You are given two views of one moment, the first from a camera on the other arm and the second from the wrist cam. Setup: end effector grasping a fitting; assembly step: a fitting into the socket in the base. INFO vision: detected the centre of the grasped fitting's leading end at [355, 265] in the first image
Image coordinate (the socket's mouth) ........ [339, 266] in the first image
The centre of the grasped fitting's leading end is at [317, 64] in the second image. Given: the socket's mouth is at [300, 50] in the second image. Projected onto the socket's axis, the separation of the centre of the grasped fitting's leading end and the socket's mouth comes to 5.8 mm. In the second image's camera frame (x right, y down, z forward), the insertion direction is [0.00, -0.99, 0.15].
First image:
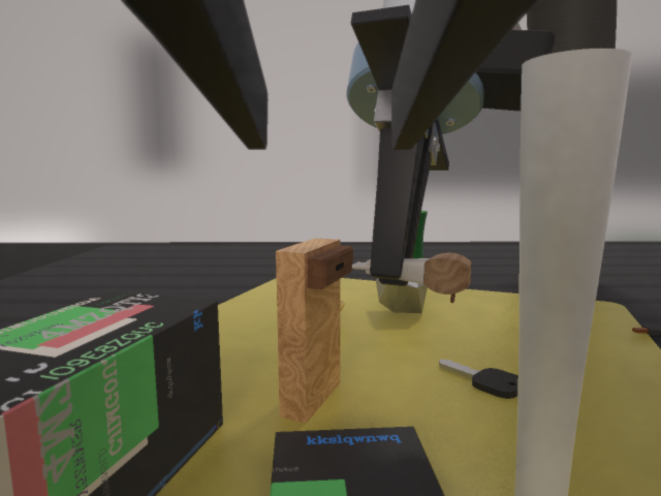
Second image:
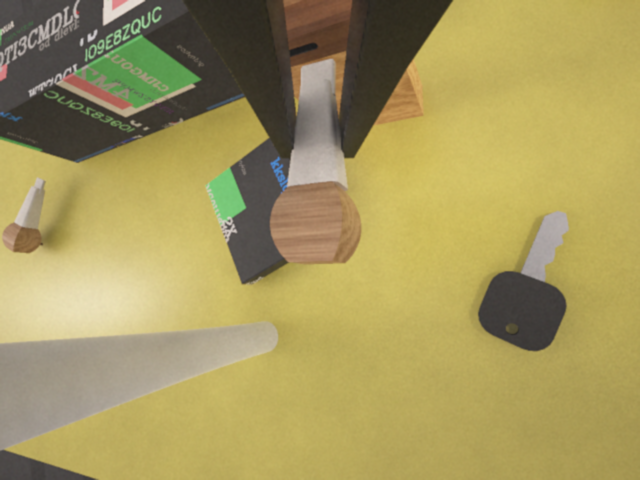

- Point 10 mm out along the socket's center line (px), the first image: [359, 268]
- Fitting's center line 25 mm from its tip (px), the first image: [406, 269]
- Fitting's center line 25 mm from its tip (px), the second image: [317, 154]
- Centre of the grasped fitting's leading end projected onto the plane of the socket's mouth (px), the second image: [317, 44]
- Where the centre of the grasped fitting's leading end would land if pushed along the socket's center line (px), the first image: [343, 264]
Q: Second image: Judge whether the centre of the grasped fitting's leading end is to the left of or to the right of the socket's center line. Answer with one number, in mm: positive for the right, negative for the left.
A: 5
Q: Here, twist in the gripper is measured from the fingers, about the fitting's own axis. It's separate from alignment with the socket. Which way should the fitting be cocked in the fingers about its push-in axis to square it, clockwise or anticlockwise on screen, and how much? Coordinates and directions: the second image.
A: clockwise, 23°
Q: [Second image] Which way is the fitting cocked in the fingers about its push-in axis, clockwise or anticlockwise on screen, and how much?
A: anticlockwise, 23°
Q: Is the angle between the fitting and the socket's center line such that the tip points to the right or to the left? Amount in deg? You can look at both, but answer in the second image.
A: 0 degrees
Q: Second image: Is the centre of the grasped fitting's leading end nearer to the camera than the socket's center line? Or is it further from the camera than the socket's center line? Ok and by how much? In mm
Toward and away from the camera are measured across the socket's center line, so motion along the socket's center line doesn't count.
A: 2 mm nearer
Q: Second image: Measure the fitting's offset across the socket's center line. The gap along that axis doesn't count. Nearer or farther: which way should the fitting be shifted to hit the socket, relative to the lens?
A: Farther
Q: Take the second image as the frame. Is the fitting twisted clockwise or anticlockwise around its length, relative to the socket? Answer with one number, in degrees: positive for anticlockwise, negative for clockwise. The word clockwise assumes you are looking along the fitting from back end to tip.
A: -2
